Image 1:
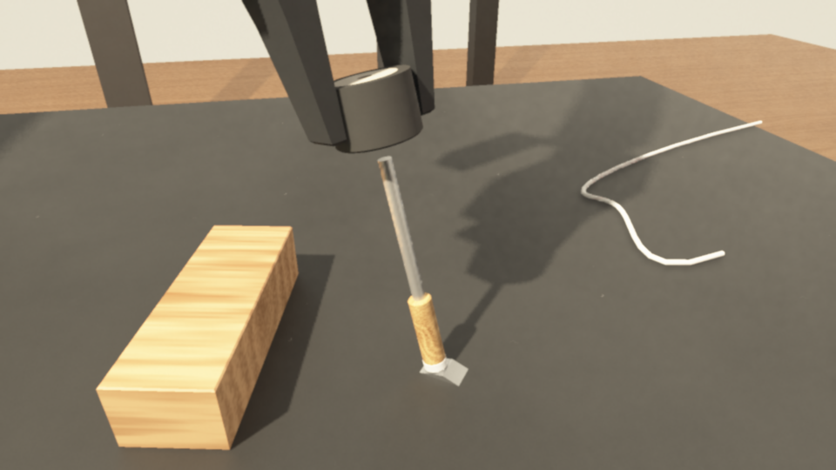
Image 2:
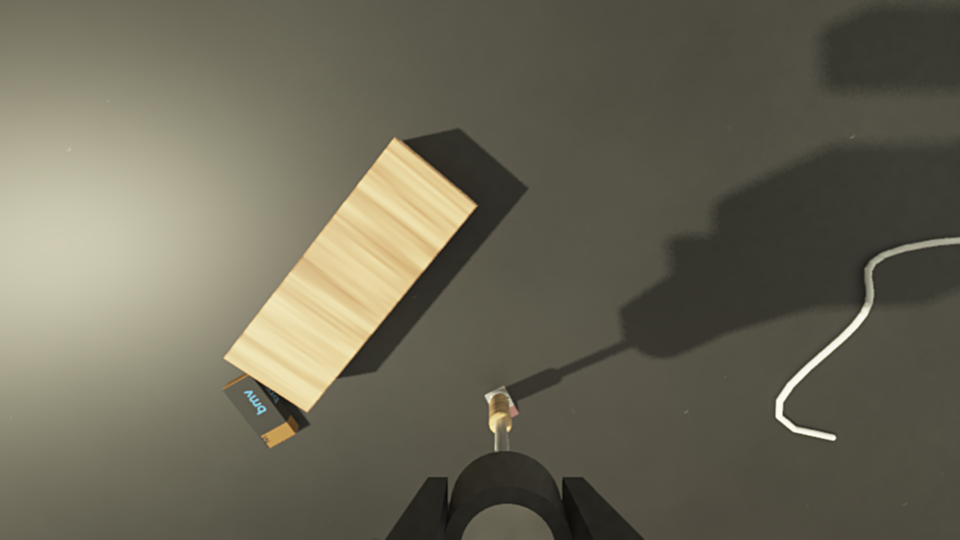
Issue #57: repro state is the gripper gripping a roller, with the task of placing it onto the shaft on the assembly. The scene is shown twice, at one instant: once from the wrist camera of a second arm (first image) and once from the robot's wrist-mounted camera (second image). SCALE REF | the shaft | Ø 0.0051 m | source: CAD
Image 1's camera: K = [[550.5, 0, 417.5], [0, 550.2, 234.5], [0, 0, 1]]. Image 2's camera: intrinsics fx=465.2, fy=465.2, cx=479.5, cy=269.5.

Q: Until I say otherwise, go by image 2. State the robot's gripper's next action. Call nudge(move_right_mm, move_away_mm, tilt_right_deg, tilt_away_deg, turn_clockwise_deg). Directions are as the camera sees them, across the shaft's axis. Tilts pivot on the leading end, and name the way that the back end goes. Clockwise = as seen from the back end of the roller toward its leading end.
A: nudge(0.0, -0.1, 0, 0, 0)
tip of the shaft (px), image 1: [384, 158]
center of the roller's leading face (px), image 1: [379, 138]
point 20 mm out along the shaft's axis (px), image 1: [370, 102]
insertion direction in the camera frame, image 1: [0.21, 0.89, 0.40]
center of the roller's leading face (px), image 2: [505, 504]
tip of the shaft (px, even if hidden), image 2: [504, 491]
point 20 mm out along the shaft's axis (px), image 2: [507, 530]
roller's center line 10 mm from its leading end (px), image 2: [506, 524]
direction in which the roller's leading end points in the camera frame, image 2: [0.03, -0.02, 1.00]
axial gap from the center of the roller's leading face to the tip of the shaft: 7.3 mm
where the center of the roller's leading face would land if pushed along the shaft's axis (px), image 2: [504, 491]
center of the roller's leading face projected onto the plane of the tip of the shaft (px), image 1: [384, 158]
